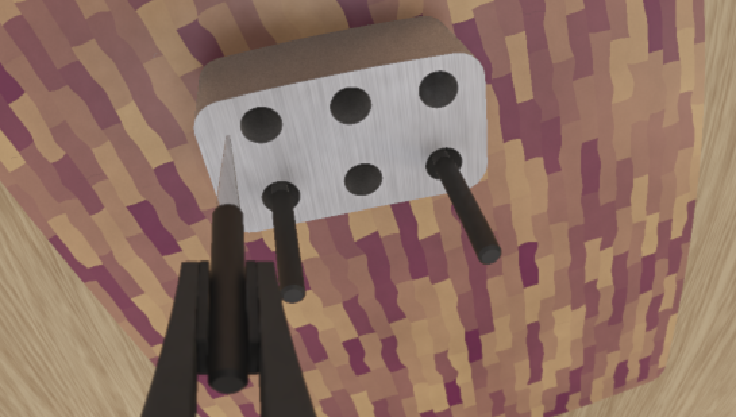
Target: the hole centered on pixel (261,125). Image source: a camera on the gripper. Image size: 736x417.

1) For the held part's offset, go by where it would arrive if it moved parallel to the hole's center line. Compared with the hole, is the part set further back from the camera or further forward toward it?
Further forward
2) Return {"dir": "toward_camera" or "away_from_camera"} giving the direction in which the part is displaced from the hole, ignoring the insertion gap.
{"dir": "toward_camera"}
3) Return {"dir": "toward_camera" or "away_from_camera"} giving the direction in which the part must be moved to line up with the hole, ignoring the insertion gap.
{"dir": "away_from_camera"}
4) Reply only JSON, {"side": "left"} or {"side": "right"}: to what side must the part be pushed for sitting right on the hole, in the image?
{"side": "right"}
